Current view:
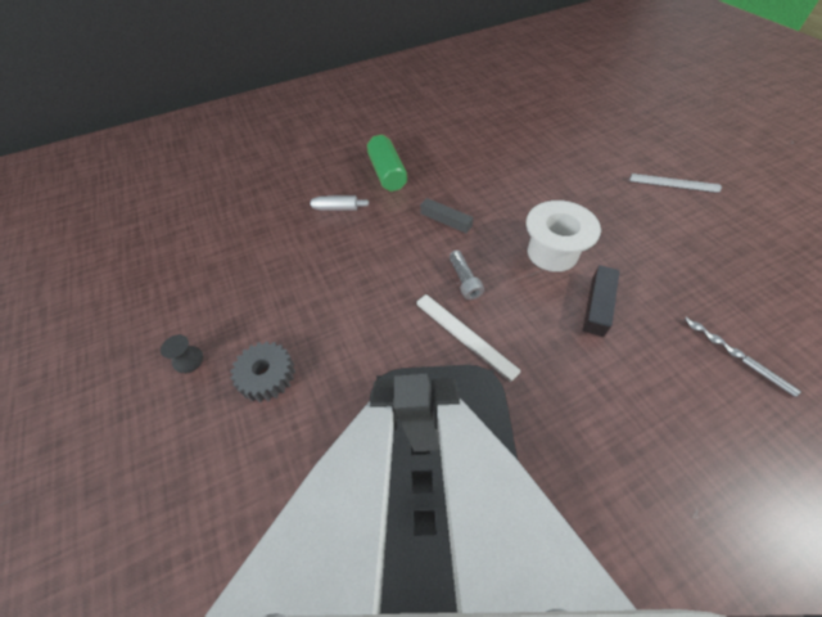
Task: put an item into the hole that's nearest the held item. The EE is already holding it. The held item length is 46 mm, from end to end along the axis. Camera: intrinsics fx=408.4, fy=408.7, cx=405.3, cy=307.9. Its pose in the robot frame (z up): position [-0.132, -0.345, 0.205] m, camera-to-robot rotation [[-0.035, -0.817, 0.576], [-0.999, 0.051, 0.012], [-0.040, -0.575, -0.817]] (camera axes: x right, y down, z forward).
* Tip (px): (426, 437)
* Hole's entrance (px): (422, 481)
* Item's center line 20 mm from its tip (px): (420, 420)
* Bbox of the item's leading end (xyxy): [413, 423, 440, 451]
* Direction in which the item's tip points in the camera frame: [0.15, 0.56, 0.82]
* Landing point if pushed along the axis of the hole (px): (426, 475)

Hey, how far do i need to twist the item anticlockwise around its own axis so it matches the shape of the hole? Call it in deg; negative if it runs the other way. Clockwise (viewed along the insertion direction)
1

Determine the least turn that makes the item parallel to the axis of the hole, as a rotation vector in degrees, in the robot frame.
[6, 0, 0]

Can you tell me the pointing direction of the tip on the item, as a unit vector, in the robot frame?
[0.01, -0.11, -0.99]

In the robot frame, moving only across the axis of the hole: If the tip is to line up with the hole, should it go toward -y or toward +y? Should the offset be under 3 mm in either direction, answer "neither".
neither

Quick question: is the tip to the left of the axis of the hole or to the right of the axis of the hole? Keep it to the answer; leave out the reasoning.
Right

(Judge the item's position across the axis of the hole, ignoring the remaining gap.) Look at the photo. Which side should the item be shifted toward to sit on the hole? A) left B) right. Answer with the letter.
A

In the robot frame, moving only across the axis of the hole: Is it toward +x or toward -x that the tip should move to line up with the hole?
-x

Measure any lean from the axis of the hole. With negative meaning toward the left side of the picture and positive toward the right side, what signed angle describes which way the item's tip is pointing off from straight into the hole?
+6°

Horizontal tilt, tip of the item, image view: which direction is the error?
Right

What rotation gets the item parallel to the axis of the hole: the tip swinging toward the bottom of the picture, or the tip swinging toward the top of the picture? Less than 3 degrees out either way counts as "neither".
neither

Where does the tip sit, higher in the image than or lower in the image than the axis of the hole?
Higher
